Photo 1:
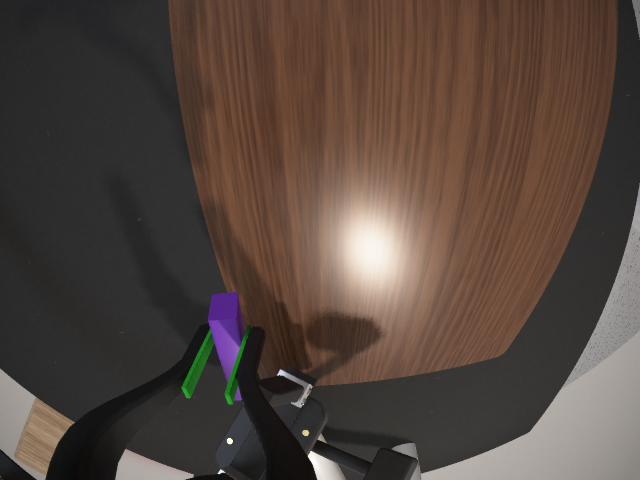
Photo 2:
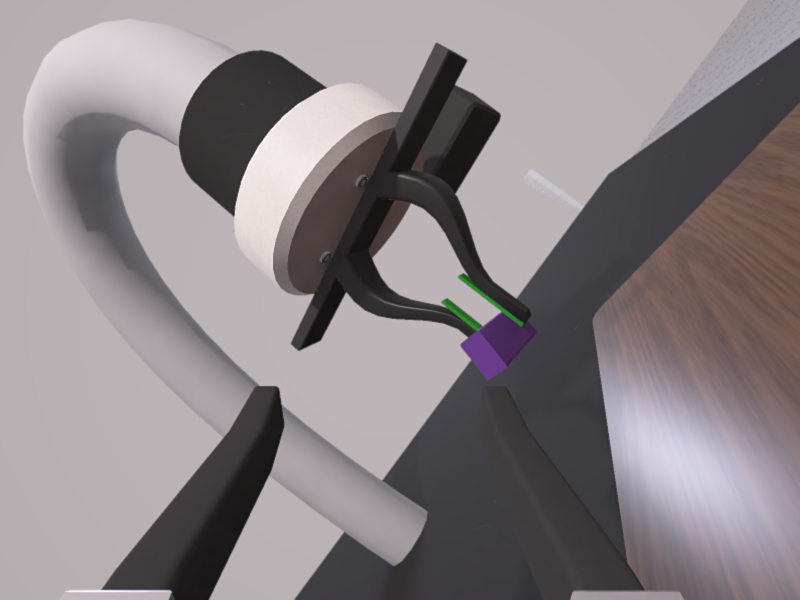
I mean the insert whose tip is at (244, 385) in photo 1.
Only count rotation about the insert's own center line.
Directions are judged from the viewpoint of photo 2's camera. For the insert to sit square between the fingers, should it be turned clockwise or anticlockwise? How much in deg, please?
Anticlockwise, 14°
